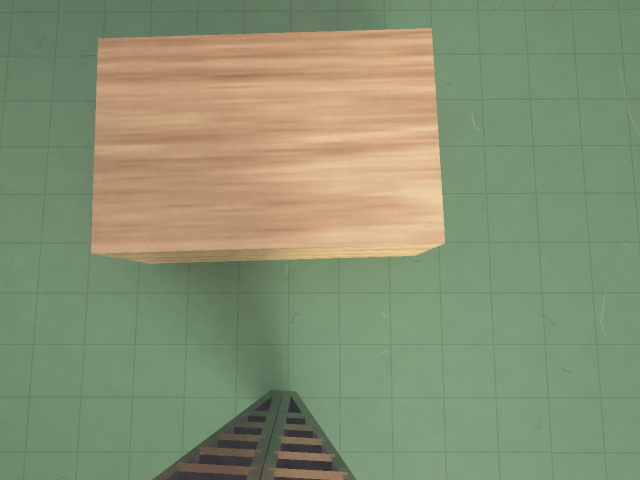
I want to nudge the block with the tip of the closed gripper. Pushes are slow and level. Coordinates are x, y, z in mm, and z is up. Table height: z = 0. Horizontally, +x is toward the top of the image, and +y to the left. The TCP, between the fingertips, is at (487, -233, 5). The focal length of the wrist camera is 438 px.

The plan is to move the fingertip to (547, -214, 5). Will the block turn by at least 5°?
Yes.
